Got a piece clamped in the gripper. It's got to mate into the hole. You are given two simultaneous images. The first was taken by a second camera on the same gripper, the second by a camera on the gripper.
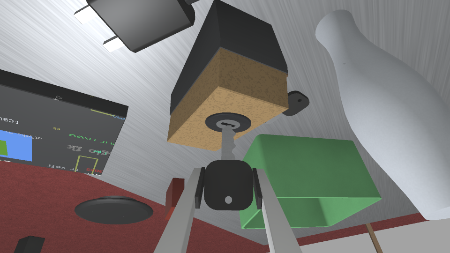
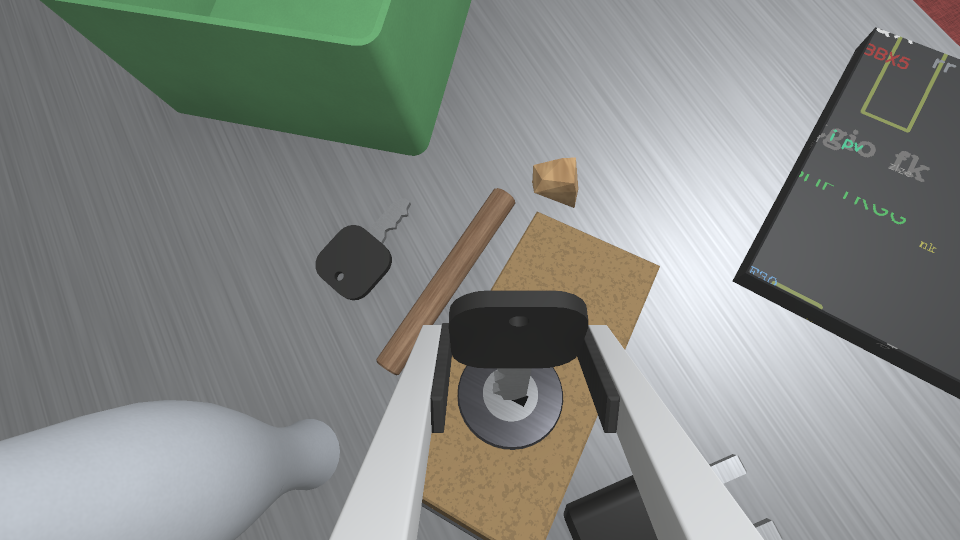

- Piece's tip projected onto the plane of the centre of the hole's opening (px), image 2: (508, 396)
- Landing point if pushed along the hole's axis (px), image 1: (229, 124)
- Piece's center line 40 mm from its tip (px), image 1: (228, 194)
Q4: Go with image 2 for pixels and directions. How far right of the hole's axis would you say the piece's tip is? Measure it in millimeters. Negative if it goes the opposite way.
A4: 0
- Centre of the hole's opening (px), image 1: (228, 124)
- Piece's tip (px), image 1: (229, 125)
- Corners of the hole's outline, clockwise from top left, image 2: (497, 380), (528, 396), (523, 407), (492, 390)
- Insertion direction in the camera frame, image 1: [0.04, -0.92, 0.40]
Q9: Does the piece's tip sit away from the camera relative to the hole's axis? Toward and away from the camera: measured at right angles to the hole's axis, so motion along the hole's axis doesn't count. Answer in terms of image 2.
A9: No
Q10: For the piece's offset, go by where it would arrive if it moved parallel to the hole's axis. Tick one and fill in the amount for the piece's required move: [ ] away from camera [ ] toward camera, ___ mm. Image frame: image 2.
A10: Away from camera, 1 mm
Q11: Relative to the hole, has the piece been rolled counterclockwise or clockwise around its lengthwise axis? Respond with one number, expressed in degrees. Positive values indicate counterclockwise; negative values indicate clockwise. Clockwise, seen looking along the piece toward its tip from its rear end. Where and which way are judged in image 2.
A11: 28
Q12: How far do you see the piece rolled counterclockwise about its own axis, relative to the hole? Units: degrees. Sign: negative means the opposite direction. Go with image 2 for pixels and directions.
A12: 28
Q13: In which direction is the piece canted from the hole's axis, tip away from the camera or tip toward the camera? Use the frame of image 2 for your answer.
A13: Toward
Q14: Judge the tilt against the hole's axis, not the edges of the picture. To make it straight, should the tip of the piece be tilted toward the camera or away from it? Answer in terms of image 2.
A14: The tip should be tilted 5° away from the camera.
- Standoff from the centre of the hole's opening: 1 mm
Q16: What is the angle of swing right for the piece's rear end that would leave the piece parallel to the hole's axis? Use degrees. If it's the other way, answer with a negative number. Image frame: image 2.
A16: 3
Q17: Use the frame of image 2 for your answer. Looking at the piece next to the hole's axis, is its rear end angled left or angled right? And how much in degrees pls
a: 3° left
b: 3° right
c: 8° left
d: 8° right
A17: a
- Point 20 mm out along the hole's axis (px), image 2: (517, 369)
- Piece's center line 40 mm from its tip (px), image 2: (517, 320)
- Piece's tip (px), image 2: (508, 395)
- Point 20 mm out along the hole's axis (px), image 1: (226, 156)
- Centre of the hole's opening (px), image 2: (510, 393)
